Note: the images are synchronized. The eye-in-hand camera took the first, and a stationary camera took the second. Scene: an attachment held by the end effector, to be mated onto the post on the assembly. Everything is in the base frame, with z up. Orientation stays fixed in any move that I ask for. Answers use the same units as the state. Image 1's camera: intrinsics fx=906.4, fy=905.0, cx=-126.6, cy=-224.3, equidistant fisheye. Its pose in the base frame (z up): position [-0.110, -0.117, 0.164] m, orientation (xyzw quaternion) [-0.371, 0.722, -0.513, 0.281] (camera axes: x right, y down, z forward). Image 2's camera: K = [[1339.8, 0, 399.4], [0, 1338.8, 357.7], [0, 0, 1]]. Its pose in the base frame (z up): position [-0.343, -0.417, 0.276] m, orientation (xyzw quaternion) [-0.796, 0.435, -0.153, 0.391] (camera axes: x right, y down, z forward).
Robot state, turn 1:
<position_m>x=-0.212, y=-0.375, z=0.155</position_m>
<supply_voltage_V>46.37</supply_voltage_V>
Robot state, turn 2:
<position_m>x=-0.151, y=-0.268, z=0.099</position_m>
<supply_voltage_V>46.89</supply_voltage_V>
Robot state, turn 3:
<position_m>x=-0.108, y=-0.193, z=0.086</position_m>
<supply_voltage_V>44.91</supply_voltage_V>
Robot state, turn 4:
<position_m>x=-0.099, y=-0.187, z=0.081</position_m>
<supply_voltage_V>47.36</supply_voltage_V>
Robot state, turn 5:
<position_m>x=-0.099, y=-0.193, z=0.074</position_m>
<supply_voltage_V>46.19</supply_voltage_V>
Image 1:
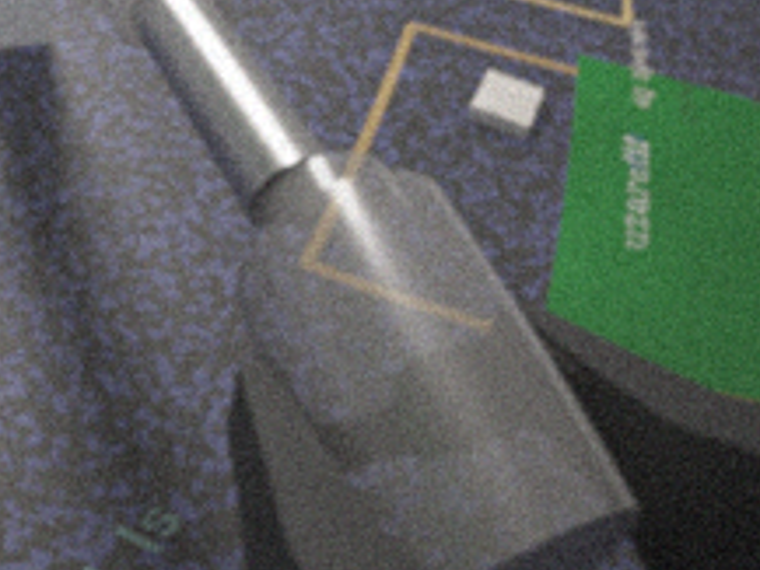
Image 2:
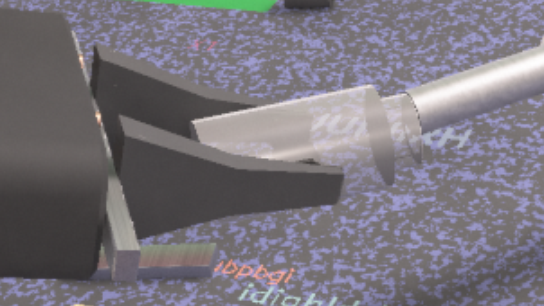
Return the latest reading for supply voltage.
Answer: 46.19 V
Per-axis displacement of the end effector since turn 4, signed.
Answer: x=0.000, y=-0.006, z=-0.007
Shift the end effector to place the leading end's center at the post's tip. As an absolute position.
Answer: x=-0.096, y=-0.190, z=0.077
